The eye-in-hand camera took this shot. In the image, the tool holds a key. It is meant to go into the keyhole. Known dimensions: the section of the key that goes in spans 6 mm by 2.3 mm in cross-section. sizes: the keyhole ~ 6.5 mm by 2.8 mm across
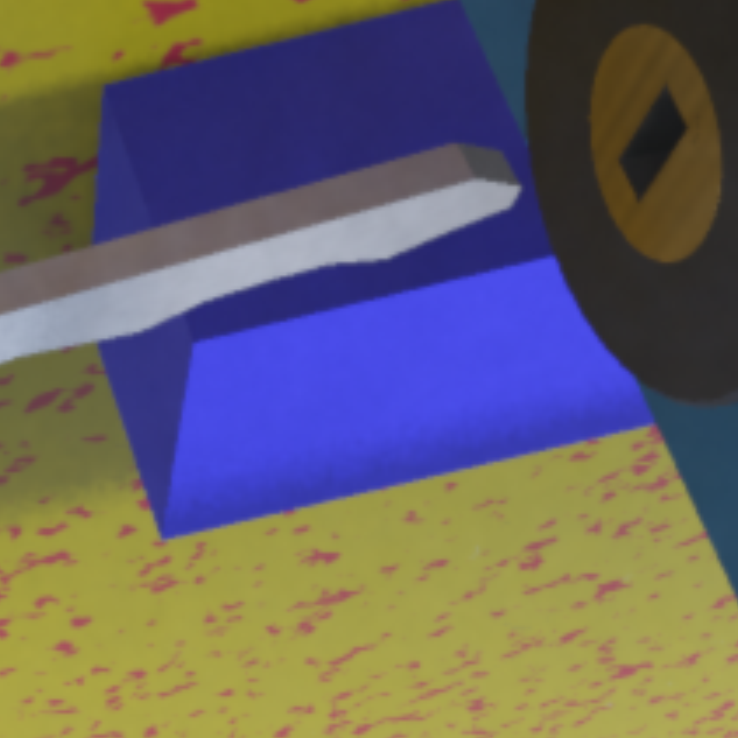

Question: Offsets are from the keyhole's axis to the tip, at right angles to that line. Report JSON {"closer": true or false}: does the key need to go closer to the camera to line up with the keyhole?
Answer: {"closer": true}
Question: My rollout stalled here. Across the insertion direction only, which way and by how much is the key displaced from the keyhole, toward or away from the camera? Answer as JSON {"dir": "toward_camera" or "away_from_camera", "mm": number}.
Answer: {"dir": "away_from_camera", "mm": 1.1}
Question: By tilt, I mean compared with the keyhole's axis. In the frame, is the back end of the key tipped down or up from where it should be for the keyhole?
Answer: down
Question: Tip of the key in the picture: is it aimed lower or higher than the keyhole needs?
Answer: higher
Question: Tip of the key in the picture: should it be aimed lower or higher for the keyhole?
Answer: lower
